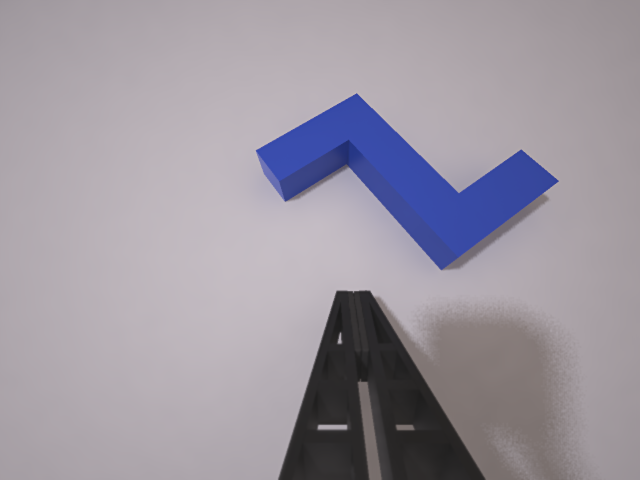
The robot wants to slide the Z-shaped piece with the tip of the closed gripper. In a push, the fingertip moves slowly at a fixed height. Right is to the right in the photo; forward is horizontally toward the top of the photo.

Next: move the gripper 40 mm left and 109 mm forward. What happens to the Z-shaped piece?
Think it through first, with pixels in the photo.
The push goes from (352, 304) to (270, 104).
In the photo, it goes mostly up.
The center of mass is at (396, 177).
The push's line passes left of the center of mass.
Pushing up, left of the center of mass, turns it clockwise.
Answer: It slides, and turns clockwise by about 35° (seen from above).

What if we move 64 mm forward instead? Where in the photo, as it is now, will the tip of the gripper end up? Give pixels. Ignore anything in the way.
(347, 172)

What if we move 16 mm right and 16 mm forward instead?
(389, 267)
